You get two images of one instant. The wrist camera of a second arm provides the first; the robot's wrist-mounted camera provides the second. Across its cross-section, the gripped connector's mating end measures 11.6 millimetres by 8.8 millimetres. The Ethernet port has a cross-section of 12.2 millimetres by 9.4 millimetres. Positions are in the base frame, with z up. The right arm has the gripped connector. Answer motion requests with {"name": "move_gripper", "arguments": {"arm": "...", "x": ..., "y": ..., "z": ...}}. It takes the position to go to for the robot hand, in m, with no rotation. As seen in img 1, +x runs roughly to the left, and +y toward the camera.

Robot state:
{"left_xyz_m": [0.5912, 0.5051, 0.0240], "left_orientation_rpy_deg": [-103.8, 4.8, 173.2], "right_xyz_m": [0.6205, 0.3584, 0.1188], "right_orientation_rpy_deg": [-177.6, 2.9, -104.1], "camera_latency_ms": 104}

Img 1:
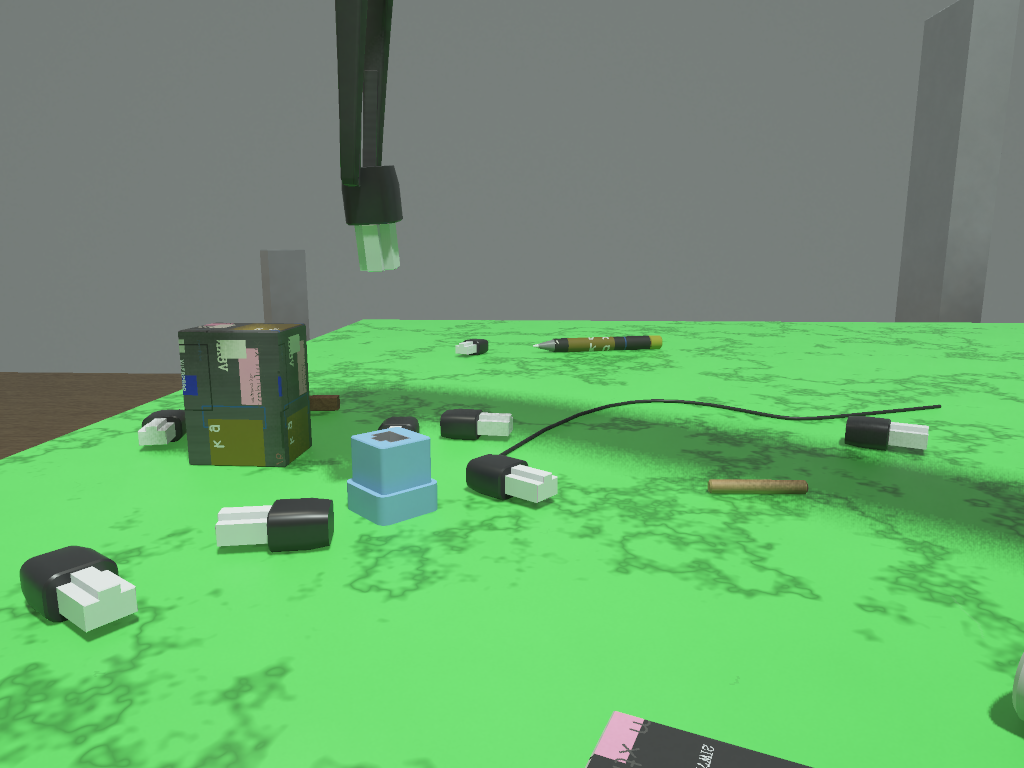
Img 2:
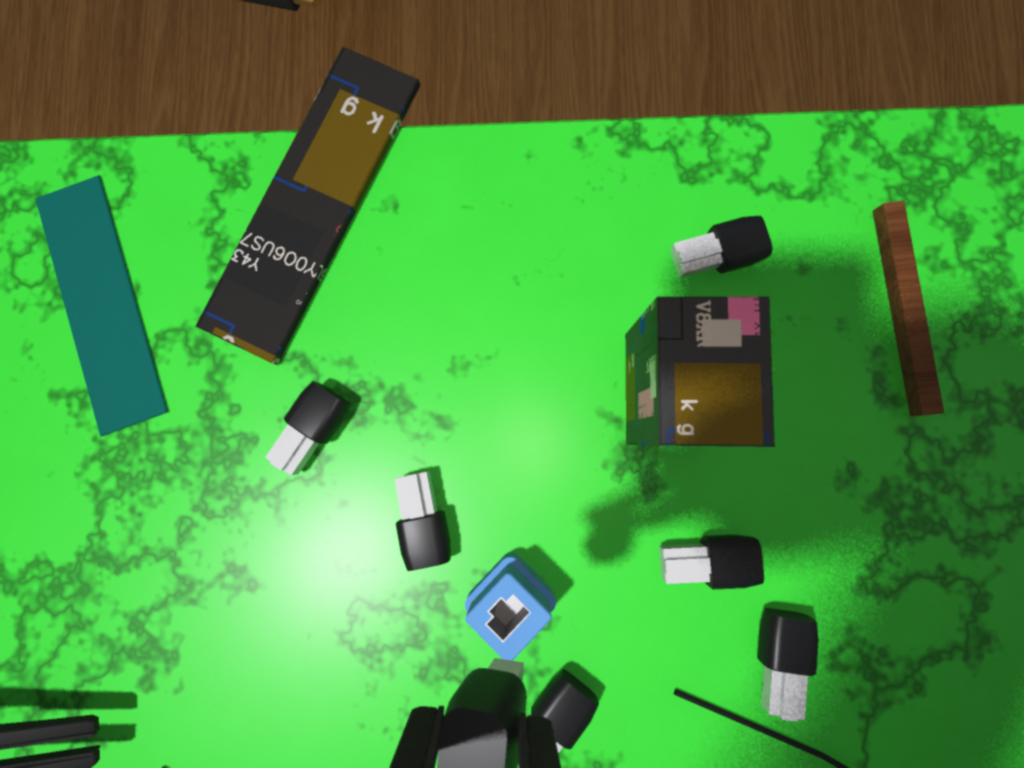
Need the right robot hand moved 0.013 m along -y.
{"name": "move_gripper", "arguments": {"arm": "right", "x": 0.6205, "y": 0.3454, "z": 0.1188}}
